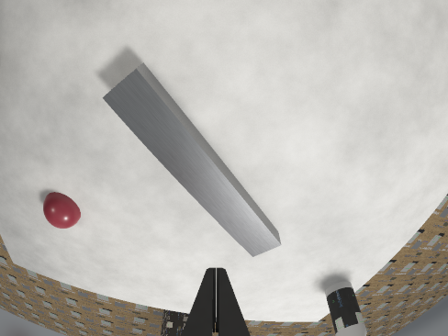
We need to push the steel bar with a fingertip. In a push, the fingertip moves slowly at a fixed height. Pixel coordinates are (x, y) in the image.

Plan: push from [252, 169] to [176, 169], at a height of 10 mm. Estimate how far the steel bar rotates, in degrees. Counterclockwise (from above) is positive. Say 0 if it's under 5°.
14
